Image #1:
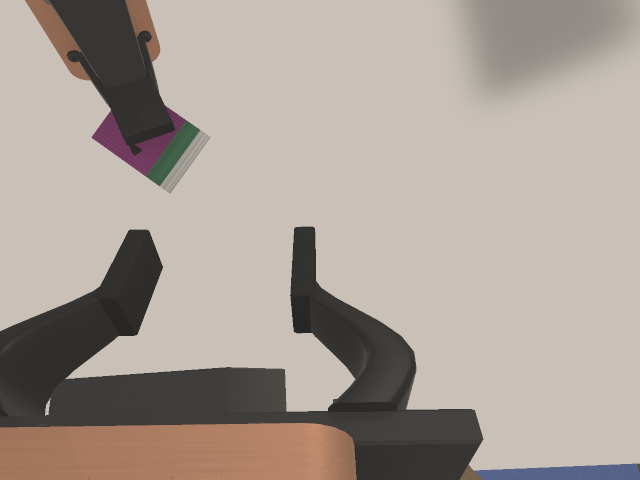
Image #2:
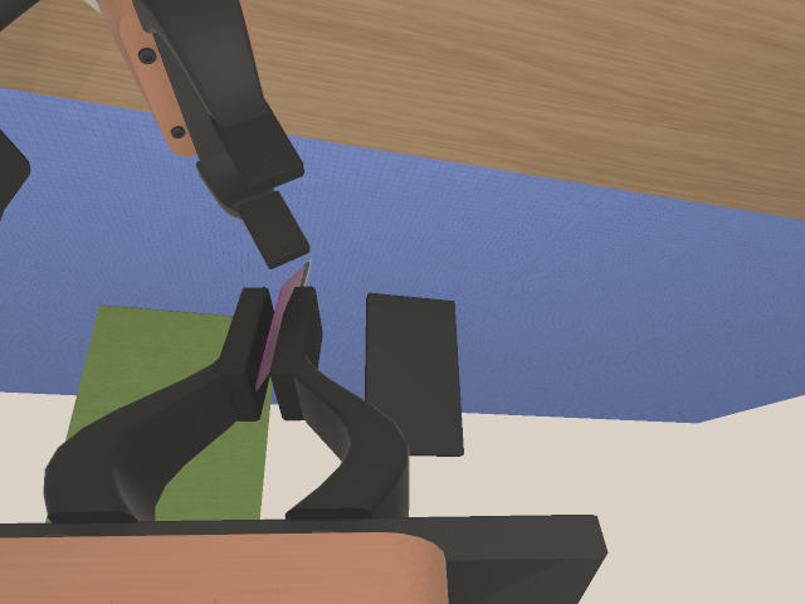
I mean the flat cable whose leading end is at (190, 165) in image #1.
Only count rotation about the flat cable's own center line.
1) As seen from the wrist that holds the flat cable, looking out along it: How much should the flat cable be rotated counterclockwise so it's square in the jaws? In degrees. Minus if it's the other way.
18
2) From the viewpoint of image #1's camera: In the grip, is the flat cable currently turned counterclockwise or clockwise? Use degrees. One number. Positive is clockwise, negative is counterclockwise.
-18
